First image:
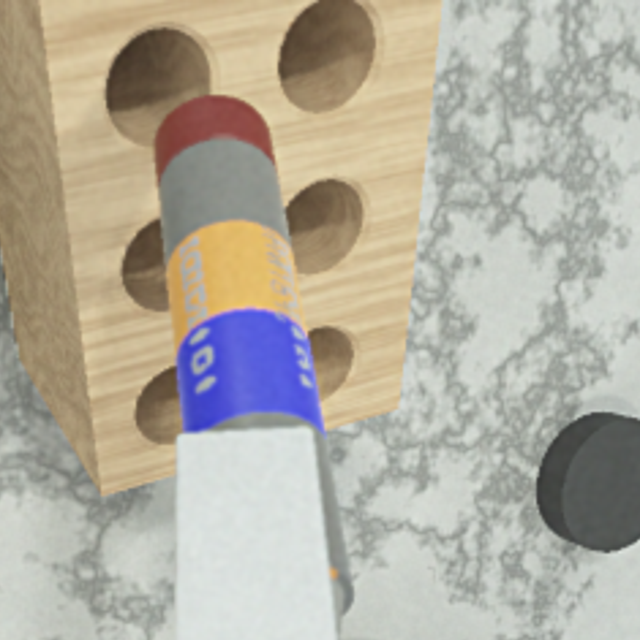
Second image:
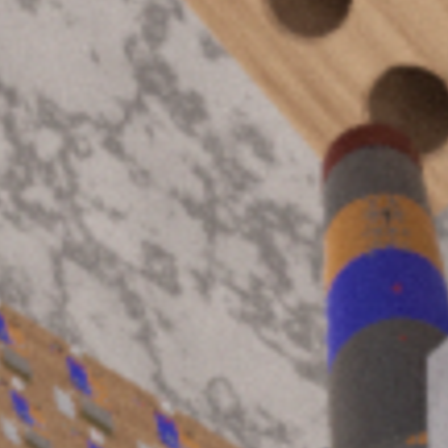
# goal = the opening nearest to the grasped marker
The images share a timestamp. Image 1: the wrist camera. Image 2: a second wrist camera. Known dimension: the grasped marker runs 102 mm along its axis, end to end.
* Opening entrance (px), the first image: (161, 92)
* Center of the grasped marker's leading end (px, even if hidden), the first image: (211, 143)
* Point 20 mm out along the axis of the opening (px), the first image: (214, 141)
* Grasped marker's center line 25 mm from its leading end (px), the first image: (229, 268)
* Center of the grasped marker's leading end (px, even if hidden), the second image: (371, 167)
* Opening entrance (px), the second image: (410, 111)
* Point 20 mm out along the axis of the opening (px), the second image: (373, 152)
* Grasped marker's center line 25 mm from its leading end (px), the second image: (380, 243)
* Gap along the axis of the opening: 22.3 mm
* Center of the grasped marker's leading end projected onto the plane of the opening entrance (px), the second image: (411, 120)
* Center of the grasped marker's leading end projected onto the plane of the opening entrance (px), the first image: (153, 87)

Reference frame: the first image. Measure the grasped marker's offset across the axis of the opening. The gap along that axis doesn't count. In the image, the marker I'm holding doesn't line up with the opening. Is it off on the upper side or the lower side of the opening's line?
upper

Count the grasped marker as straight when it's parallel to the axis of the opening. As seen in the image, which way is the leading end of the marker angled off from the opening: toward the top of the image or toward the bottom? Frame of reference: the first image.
top

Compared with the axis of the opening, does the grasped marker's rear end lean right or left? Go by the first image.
Left

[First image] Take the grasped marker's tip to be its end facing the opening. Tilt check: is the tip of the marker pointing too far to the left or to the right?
right

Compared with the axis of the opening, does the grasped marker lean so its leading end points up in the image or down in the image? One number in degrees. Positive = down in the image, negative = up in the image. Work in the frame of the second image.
-3

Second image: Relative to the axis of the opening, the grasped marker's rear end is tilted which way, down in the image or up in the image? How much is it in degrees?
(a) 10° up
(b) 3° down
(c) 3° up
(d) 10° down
b
